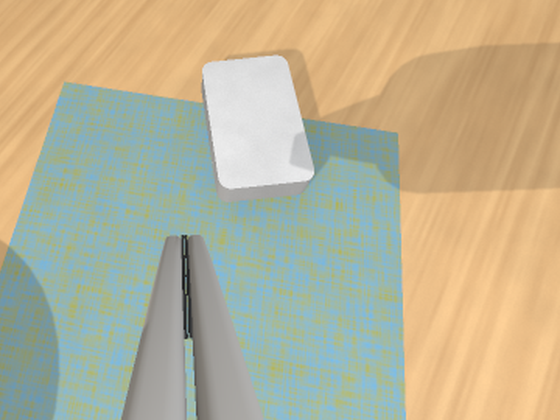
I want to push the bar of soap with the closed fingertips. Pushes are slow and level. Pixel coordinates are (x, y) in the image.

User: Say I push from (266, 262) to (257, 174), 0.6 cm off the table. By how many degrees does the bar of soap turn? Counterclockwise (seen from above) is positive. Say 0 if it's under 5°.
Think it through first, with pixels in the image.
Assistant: In the image, it goes mostly up.
The center of mass is at (252, 126).
The push's line passes through the center of mass.
Pushing up, through the center of mass, slides it with almost no turn.
Answer: 0
